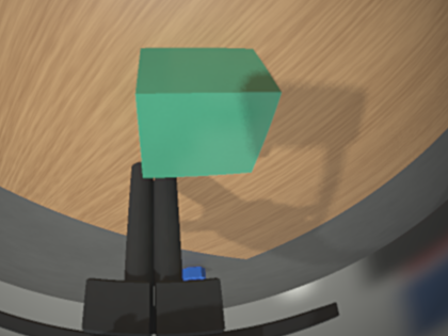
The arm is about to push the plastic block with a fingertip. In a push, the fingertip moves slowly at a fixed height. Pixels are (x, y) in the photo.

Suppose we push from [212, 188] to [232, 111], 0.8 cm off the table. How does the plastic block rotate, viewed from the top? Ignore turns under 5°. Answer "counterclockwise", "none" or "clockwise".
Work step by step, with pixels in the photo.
In the photo, it goes mostly up.
The center of mass is at [199, 113]. Projected to the push's height, it's at [198, 104].
The push's line passes right of the center of mass.
Pushing up, right of the center of mass, turns it counterclockwise.
Answer: counterclockwise
